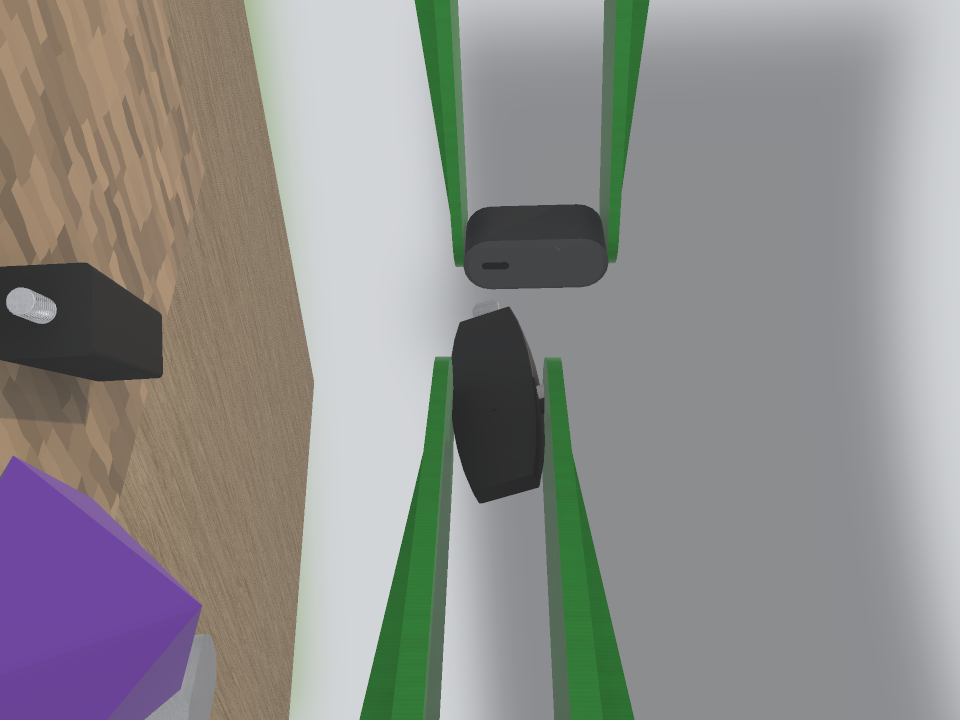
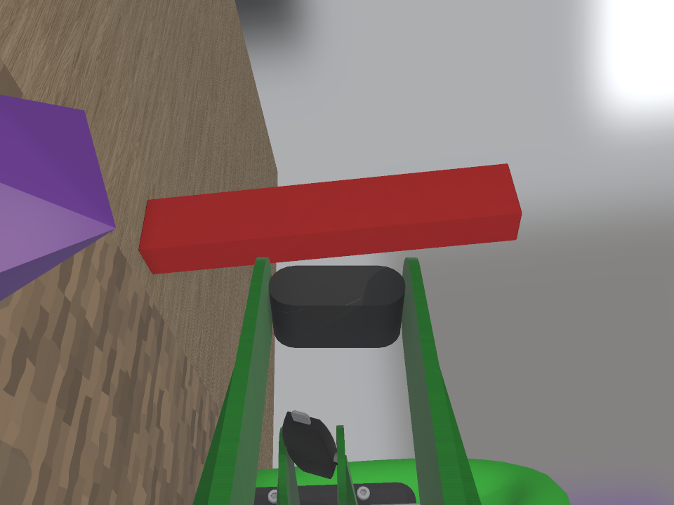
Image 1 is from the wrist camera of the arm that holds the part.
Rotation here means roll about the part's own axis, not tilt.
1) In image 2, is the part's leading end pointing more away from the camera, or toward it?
Toward

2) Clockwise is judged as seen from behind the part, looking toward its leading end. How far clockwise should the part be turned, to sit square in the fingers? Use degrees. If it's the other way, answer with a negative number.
19

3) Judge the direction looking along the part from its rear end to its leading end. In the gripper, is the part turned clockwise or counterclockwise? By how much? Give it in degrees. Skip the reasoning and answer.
Counterclockwise, 19 degrees

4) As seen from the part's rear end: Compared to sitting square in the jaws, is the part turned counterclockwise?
Yes
